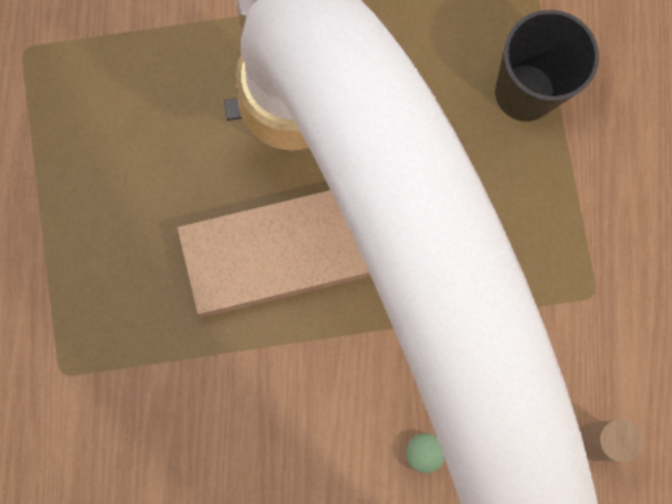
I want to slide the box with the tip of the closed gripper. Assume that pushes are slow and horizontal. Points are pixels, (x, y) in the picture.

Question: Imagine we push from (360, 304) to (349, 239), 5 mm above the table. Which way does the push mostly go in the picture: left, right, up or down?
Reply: up

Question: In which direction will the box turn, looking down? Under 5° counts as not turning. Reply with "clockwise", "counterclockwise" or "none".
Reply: counterclockwise
